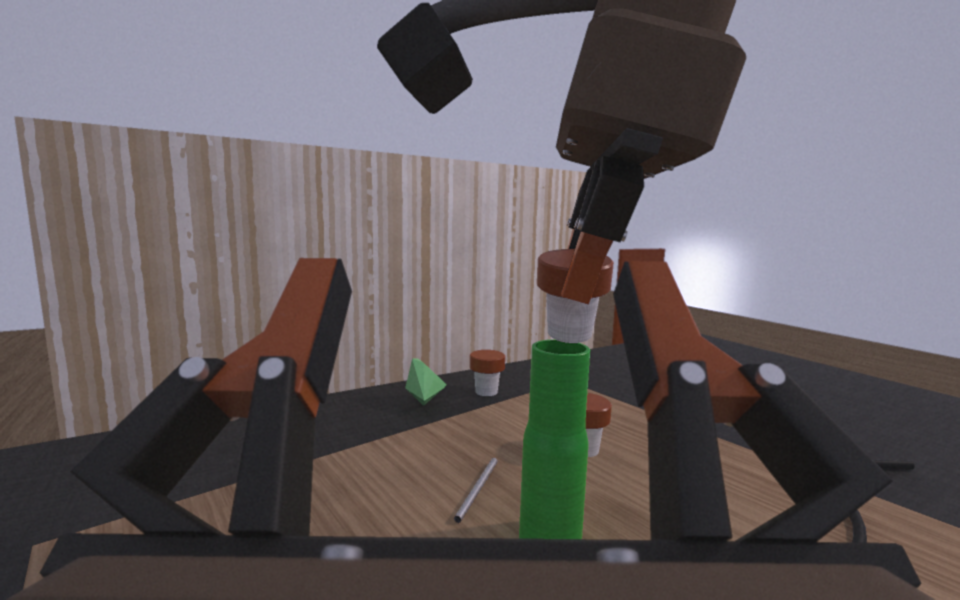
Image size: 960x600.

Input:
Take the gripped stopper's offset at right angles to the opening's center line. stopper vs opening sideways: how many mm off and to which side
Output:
4.1 mm, right
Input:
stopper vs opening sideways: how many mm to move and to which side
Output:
4.1 mm, left
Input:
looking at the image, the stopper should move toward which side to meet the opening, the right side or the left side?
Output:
the left side
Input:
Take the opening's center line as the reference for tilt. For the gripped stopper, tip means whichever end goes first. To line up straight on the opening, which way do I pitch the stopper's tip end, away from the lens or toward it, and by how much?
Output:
Toward the lens, 11°
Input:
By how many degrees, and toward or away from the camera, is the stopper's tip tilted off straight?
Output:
11 degrees, away from the camera.
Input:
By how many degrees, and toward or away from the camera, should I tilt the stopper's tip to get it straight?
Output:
11 degrees, toward the camera.
